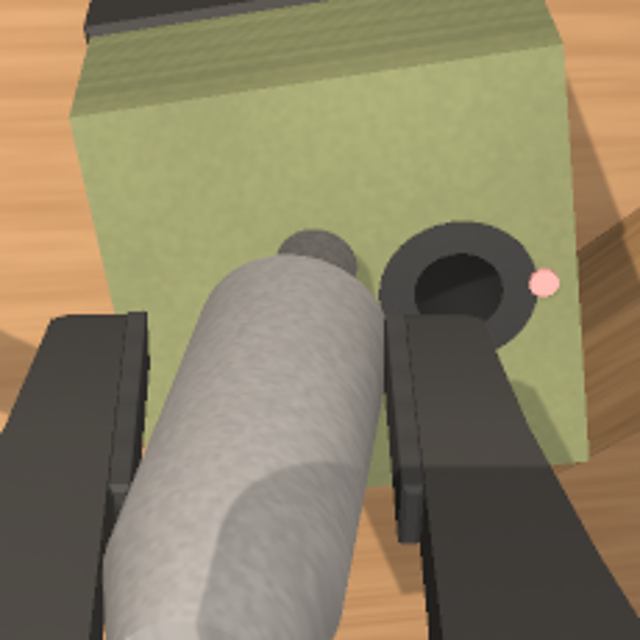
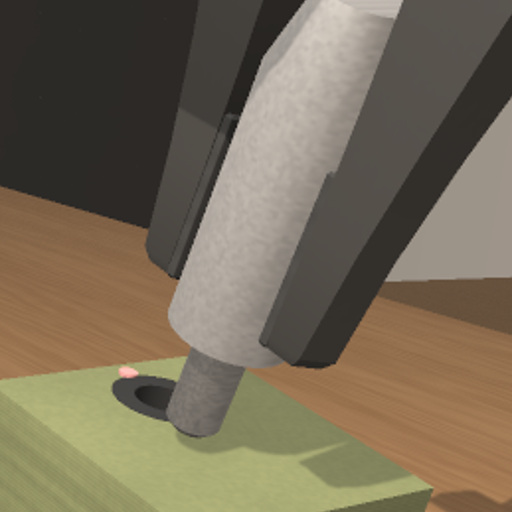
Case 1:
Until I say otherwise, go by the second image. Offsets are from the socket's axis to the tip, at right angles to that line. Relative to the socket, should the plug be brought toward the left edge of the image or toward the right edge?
It should be brought toward the left edge.

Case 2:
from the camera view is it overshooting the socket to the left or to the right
to the right

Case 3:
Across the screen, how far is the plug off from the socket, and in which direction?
3 mm to the right

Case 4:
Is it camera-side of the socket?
Yes.

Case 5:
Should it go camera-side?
No.

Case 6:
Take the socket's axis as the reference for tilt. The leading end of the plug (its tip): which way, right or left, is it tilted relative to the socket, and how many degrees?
Left, 5°

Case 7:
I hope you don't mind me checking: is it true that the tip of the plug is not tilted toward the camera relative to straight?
Yes

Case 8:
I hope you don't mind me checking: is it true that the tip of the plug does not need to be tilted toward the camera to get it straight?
No
